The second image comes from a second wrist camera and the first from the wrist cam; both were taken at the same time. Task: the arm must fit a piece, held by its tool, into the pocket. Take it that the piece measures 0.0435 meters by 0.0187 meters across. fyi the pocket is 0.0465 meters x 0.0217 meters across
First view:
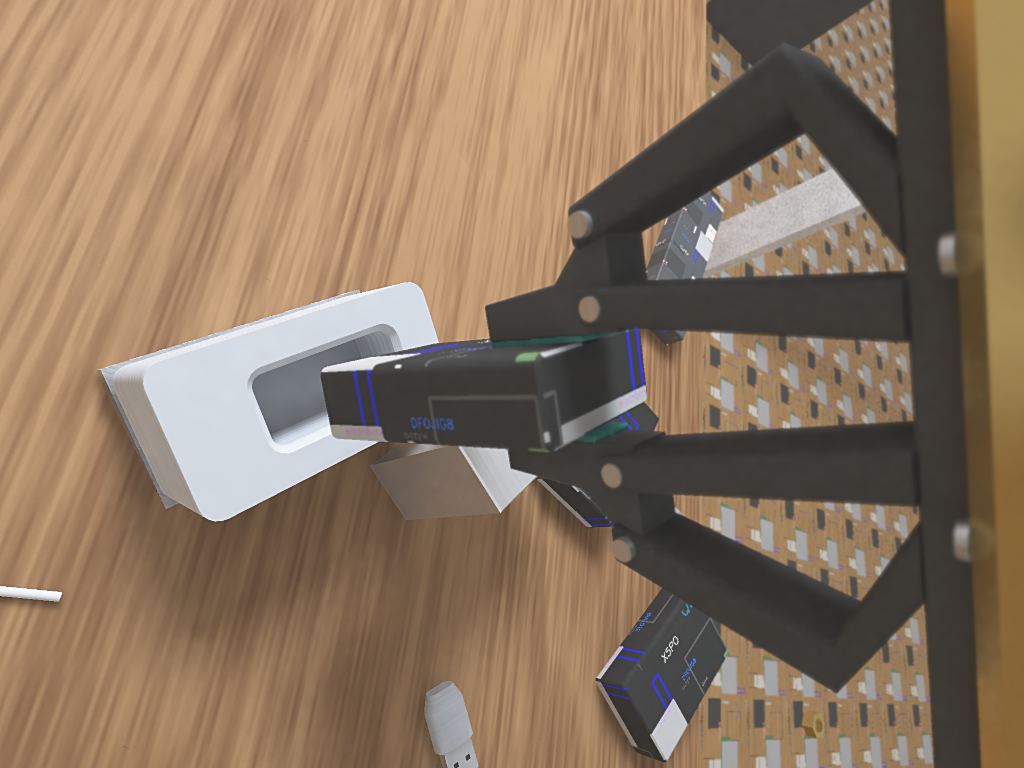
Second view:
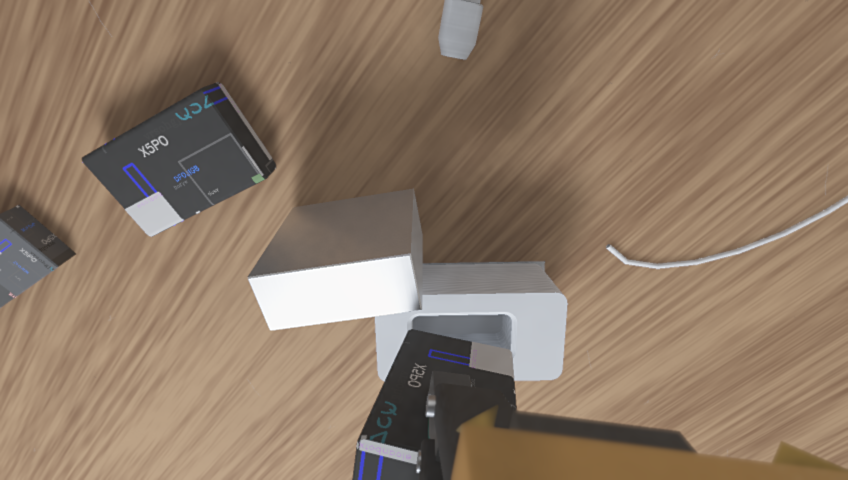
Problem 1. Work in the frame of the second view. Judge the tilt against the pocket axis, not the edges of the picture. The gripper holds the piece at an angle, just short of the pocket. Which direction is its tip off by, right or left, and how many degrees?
Right, 9 degrees
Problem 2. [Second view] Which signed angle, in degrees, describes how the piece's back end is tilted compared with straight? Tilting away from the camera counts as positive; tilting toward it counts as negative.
-4°
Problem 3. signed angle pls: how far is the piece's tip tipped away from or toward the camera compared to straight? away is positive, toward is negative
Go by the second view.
+4°
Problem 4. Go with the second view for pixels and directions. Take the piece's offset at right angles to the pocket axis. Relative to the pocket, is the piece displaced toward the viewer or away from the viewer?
Toward the viewer
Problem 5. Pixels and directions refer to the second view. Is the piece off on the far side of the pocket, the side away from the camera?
No
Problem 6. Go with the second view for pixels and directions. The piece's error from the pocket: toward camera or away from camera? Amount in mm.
Toward camera, 3.0 mm.
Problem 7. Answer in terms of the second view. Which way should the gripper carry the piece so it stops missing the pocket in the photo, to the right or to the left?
It should carry it to the right.
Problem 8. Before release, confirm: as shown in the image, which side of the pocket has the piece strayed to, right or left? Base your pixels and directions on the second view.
Left
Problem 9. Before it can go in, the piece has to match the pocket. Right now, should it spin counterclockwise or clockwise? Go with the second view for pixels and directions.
counterclockwise
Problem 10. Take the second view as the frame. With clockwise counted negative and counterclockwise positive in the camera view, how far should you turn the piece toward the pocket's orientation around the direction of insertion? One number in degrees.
+9°
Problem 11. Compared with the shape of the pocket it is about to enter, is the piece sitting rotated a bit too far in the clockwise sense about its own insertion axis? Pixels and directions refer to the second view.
Yes
